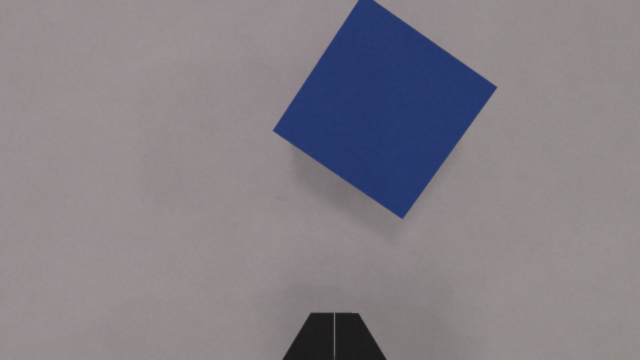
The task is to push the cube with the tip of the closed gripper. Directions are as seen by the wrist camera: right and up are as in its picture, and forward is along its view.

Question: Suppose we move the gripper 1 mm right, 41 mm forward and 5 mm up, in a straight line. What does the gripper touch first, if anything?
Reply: The table

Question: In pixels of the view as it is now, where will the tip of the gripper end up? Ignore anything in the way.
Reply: (334, 271)

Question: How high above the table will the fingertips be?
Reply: -19 mm

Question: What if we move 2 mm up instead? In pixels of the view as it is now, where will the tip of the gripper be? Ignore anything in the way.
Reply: (334, 314)
